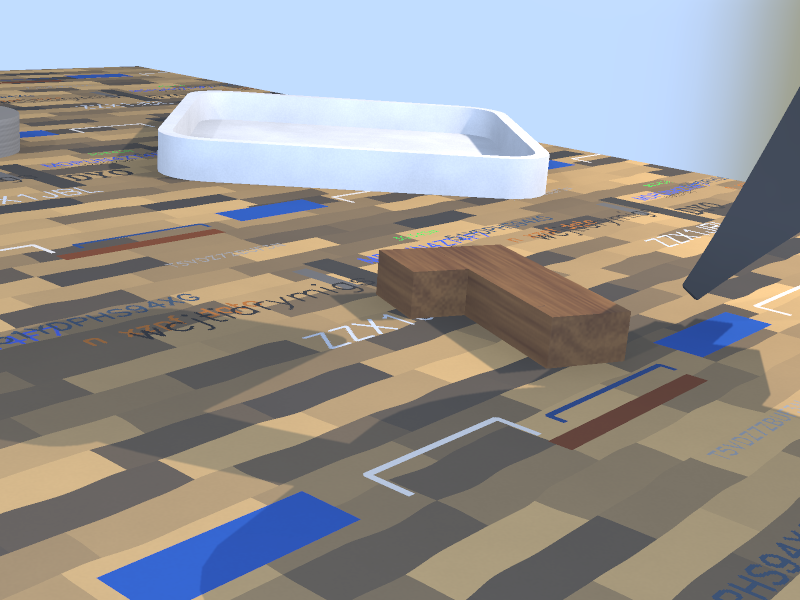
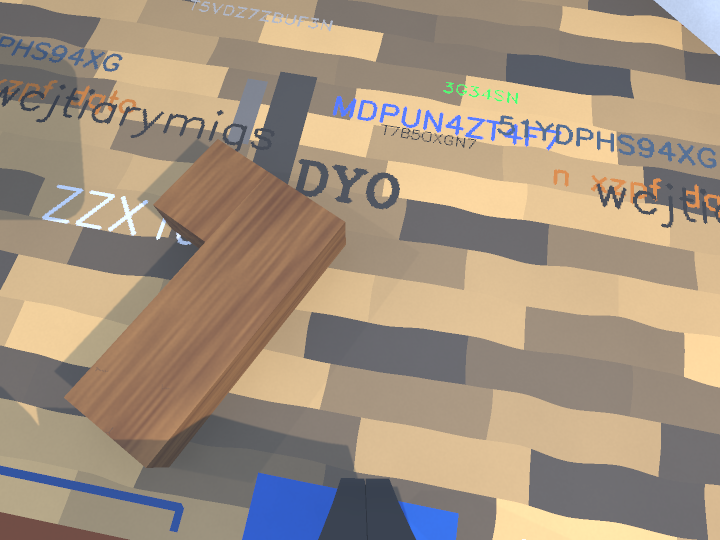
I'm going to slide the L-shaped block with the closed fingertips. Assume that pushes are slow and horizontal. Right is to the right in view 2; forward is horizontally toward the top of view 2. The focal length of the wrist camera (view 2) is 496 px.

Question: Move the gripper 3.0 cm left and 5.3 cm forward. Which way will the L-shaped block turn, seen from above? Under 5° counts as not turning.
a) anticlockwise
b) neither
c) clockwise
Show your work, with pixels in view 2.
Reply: The push goes from (364, 488) to (255, 281).
In view 2, it goes mostly up.
The center of mass is at (221, 288). Projected to the push's height, it's at (217, 283).
The push's line passes right of the center of mass.
Pushing up, right of the center of mass, turns it counterclockwise.
Answer: a
